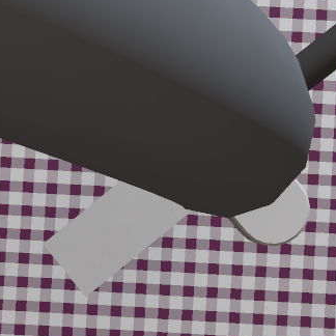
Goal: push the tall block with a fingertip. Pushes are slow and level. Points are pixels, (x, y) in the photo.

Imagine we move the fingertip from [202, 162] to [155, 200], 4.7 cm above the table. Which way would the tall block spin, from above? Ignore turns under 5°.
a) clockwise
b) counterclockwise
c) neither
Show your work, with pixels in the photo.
In the photo, it goes mostly left.
The center of mass is at [119, 226].
The push's line passes through the center of mass.
Pushing left, through the center of mass, slides it with almost no turn.
Answer: c
